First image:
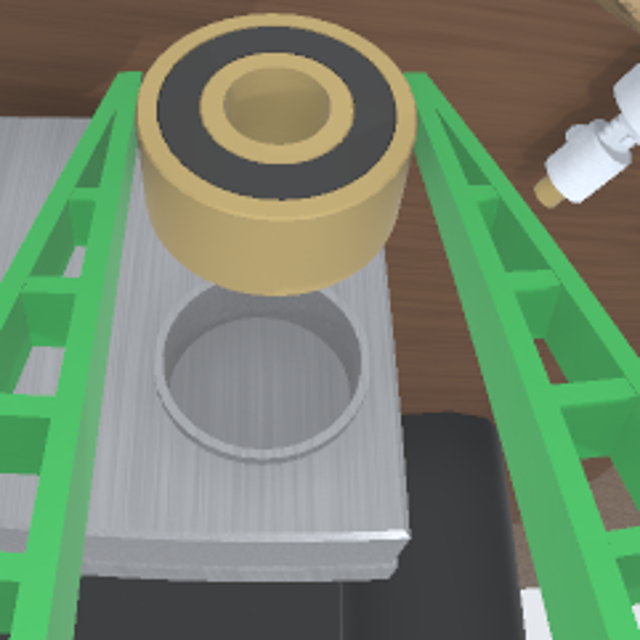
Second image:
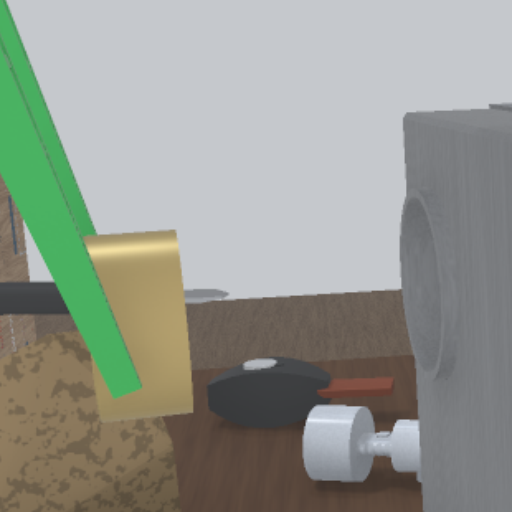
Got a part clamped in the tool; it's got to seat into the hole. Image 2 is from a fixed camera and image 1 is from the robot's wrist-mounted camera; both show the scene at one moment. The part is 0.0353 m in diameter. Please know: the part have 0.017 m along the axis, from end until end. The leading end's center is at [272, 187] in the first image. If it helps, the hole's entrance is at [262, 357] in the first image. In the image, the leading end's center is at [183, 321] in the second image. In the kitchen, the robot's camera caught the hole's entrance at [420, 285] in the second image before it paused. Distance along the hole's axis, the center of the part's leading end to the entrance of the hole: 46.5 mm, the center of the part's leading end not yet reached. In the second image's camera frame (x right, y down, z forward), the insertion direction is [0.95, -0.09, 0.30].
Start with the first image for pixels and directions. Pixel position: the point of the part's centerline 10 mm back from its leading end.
[275, 139]

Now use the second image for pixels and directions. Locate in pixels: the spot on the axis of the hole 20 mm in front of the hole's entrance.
[321, 293]

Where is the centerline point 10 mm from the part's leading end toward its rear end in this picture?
[129, 326]

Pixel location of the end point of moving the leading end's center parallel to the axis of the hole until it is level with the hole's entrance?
[420, 299]

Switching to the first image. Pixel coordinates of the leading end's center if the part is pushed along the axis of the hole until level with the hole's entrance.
[262, 343]

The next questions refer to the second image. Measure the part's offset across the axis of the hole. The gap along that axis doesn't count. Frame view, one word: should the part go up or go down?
up

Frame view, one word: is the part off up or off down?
down
